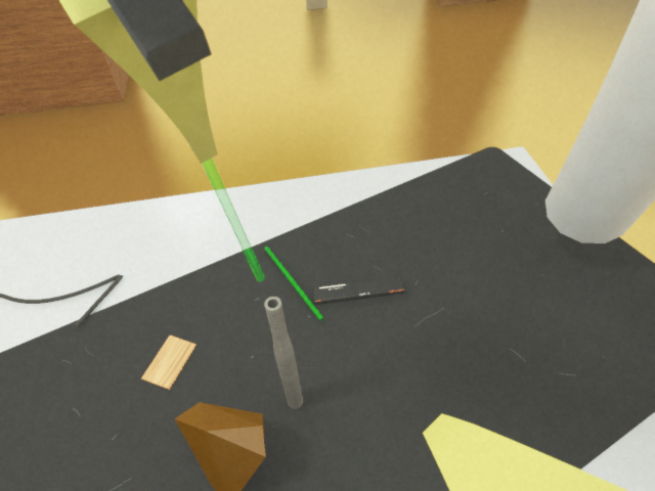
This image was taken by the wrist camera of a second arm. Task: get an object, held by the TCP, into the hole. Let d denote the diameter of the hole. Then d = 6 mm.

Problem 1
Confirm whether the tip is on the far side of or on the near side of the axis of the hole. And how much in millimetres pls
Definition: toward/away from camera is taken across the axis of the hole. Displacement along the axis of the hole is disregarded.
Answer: Far side, 10.6 mm
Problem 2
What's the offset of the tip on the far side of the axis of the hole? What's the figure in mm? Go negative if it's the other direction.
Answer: 10.6
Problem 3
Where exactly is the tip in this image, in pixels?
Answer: (260, 278)
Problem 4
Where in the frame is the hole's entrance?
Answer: (272, 303)
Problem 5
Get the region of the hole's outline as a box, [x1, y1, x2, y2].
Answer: [267, 299, 278, 308]
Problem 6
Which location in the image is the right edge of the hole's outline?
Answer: (278, 302)
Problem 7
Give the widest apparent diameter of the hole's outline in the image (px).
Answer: 11 px
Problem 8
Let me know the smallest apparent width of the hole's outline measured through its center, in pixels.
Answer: 9 px
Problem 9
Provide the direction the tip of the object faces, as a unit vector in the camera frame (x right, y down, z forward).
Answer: [0.14, 0.63, 0.76]
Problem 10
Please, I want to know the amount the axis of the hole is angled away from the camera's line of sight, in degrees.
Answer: 33°
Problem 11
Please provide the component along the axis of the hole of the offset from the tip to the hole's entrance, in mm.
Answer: 11.5 mm
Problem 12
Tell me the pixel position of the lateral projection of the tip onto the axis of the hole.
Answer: (270, 292)
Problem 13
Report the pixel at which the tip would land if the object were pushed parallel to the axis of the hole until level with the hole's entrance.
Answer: (263, 289)
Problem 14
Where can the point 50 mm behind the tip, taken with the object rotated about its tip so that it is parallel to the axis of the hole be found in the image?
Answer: (245, 215)
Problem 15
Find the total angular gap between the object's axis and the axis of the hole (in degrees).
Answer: 7°
